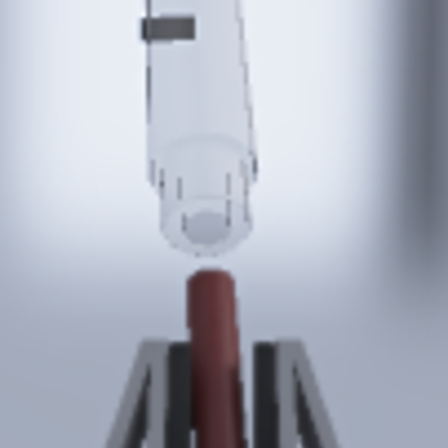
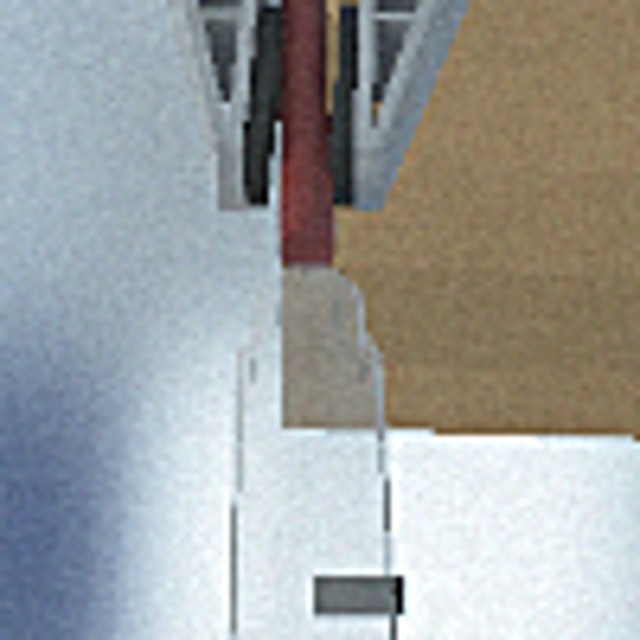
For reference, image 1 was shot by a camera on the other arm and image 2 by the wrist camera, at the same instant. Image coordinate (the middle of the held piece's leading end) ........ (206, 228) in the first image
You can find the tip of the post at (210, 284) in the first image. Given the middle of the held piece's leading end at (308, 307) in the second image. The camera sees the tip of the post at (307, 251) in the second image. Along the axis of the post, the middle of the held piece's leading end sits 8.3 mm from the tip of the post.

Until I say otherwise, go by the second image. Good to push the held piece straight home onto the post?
Yes. It's lined up and straight, so guide it straight on.
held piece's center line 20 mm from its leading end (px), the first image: (199, 108)
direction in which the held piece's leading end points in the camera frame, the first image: [0.04, 0.69, -0.72]
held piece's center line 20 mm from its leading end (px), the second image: (310, 457)
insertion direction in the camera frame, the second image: [-0.01, -0.69, 0.72]
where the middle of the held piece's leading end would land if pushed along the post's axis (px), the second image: (307, 251)
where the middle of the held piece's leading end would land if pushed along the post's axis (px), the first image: (210, 284)
